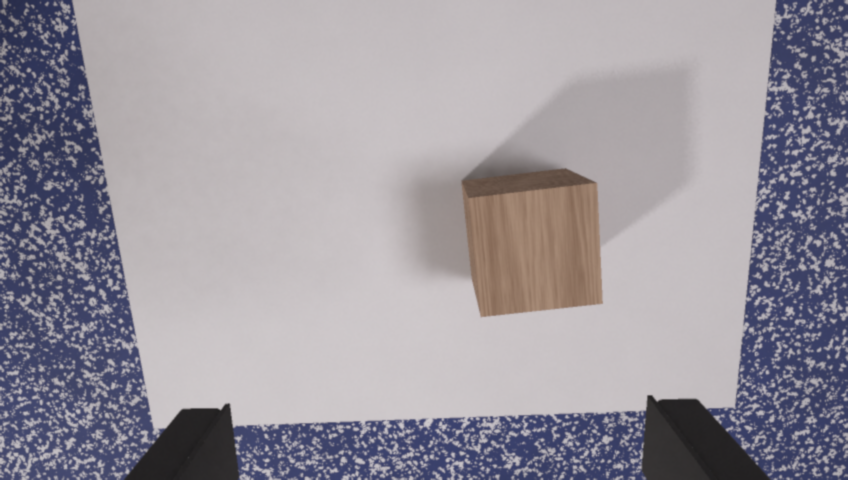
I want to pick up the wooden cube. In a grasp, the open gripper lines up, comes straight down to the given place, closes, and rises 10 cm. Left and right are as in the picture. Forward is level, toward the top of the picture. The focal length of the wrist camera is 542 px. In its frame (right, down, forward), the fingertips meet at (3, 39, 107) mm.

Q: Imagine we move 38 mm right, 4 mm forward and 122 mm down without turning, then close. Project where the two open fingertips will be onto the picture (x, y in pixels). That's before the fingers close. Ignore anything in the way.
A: (429, 256) and (625, 251)

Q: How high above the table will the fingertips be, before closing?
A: 47 mm

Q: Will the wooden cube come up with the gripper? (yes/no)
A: yes
